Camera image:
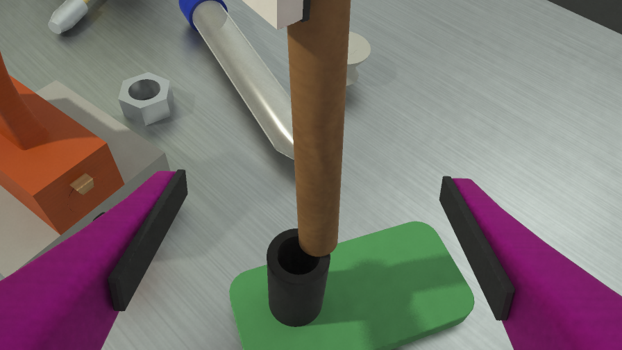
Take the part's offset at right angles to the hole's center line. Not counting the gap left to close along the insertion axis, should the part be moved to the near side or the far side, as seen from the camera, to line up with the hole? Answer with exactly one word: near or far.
near
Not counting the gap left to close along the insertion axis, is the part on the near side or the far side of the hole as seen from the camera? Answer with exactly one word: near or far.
far
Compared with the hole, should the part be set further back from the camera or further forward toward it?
Further forward
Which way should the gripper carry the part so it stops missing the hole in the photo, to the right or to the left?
It should carry it to the left.
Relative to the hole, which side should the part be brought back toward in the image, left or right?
Left
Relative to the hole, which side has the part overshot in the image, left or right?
Right
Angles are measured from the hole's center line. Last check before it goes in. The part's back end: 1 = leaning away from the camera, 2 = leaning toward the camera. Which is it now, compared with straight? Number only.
1
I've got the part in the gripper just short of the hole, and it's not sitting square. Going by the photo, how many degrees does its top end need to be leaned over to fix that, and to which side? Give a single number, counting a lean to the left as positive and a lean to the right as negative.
-4.0°
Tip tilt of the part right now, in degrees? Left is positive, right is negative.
-4.0°
